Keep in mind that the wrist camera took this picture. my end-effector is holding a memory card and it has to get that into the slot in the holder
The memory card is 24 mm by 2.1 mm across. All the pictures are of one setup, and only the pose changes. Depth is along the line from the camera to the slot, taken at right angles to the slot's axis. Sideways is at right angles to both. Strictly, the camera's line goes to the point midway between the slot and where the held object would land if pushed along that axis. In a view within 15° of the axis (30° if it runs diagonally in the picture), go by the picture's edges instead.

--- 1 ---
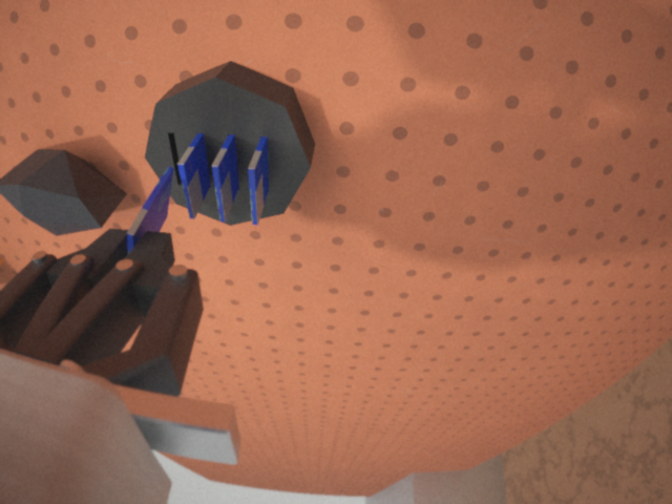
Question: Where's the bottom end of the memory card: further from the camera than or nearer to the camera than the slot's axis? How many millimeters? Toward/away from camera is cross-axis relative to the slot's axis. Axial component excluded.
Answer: Further, 1 mm
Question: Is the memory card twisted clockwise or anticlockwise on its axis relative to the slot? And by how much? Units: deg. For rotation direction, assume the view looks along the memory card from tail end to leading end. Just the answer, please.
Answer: Clockwise, 18°
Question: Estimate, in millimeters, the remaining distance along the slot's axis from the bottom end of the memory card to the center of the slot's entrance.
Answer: 16 mm

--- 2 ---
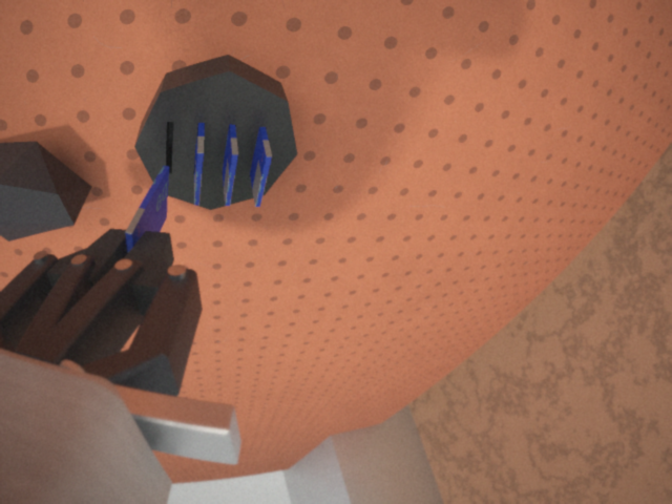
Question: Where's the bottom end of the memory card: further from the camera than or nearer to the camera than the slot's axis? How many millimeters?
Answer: Further, 5 mm
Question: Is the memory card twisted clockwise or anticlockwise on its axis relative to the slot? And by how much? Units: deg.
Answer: Clockwise, 2°
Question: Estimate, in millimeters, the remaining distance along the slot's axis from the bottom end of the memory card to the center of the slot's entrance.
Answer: 19 mm

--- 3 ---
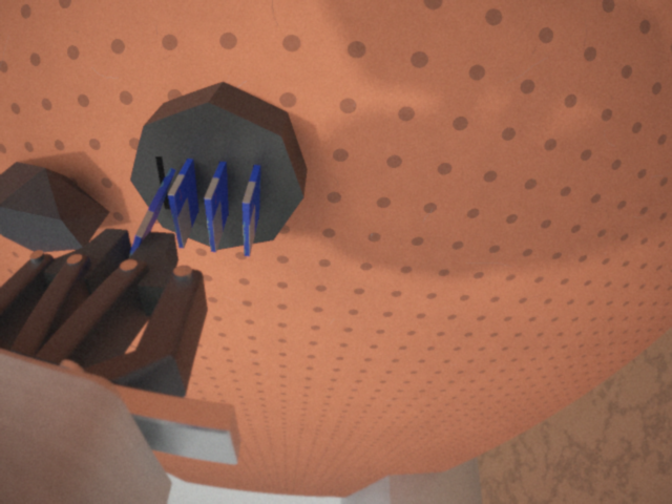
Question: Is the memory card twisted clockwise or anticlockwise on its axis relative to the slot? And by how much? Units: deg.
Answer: Clockwise, 25°
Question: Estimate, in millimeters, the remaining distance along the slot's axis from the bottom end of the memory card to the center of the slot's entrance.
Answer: 4 mm

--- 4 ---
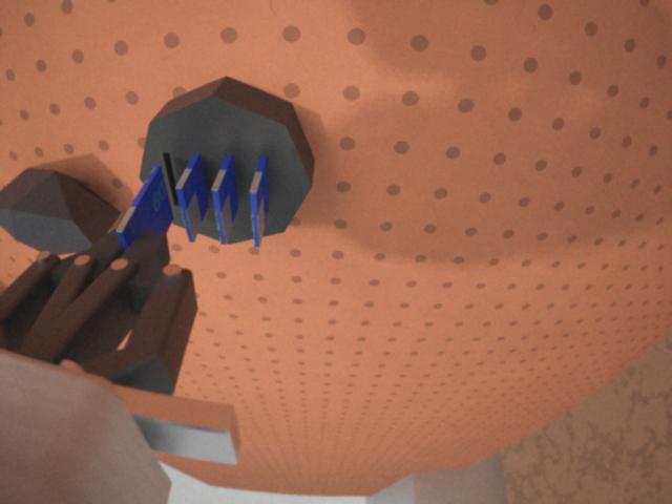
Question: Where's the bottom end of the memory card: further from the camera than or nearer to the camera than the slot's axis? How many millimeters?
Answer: 0 mm
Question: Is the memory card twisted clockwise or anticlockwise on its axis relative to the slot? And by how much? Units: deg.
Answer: 0°
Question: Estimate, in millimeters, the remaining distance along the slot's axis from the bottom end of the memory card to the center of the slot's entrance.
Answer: 7 mm

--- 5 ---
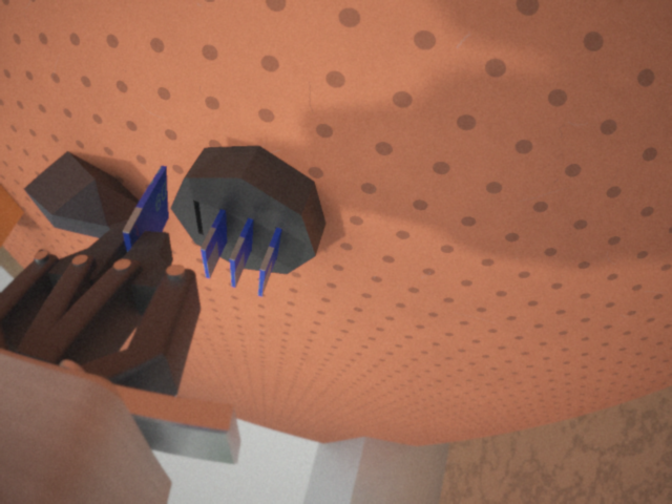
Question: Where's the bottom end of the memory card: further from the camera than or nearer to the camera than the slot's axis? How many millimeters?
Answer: Nearer, 21 mm
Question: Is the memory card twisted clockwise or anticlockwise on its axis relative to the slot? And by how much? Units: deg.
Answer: Clockwise, 2°
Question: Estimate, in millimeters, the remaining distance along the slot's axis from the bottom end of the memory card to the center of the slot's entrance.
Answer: 10 mm

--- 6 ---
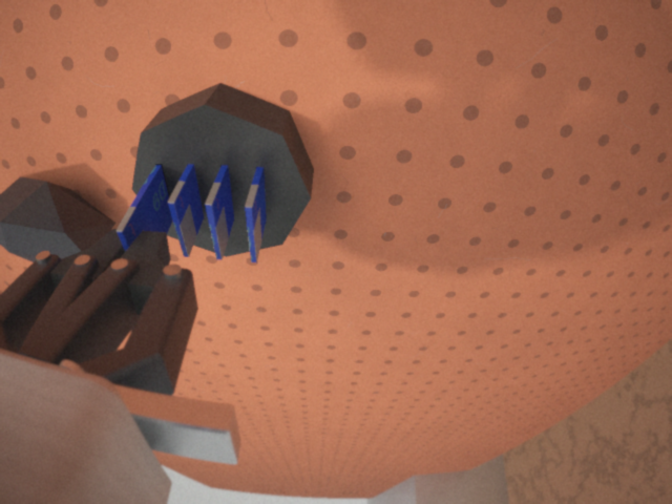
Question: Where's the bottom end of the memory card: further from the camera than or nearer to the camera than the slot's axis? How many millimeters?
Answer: 0 mm
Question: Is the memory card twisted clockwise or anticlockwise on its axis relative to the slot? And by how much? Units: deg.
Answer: 0°
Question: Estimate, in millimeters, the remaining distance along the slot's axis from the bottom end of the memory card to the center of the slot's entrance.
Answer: 0 mm

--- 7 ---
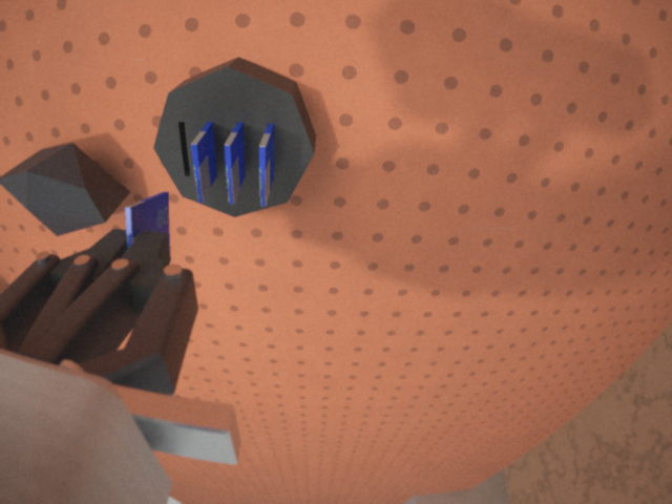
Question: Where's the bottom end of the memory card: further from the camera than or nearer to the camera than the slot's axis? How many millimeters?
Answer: Further, 15 mm
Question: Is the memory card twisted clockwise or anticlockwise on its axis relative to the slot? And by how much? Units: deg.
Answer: 0°
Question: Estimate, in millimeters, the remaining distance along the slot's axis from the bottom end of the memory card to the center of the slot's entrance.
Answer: 25 mm
